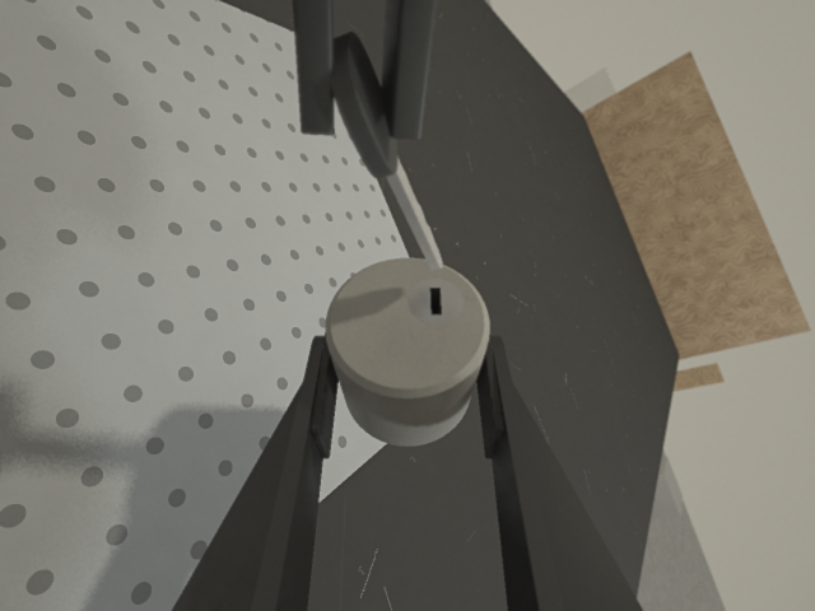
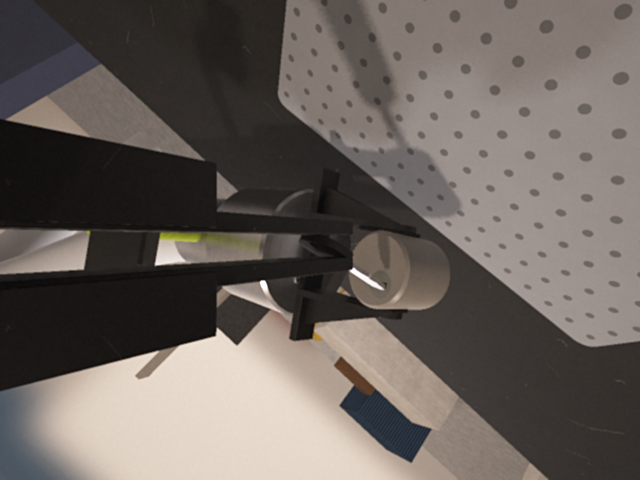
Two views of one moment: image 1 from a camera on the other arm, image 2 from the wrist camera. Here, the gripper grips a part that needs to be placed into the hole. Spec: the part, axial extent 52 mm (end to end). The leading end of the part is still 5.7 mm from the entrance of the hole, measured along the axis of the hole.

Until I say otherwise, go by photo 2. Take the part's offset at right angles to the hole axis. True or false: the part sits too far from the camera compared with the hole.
False

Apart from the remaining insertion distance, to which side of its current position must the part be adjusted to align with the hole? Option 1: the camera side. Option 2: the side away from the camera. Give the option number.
2

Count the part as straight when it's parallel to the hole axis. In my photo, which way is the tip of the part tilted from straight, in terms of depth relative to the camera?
Away from the camera

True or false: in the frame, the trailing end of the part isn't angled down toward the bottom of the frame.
True

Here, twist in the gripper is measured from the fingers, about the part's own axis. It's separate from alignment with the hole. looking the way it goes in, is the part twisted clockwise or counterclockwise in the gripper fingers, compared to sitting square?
clockwise

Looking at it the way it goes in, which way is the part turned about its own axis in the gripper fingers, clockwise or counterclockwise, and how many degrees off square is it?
5° clockwise

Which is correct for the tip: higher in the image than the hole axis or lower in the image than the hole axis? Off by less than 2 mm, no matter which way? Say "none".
none
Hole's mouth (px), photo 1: (435, 300)
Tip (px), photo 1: (438, 264)
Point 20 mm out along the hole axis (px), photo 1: (441, 245)
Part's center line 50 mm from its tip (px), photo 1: (346, 62)
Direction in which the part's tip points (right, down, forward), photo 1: [0.33, 0.54, 0.78]
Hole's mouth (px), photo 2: (380, 284)
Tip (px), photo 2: (382, 287)
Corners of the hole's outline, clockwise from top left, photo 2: (374, 280), (386, 283), (386, 288), (373, 285)
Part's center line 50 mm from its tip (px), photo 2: (313, 239)
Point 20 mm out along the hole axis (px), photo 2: (351, 282)
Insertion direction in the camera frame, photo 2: [0.75, 0.13, 0.65]
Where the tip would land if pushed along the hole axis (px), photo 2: (390, 288)
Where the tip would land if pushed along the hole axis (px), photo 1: (436, 279)

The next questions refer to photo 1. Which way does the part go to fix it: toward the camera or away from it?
Toward the camera, 6.6 mm.

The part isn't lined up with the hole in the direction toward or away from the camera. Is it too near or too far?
Too far
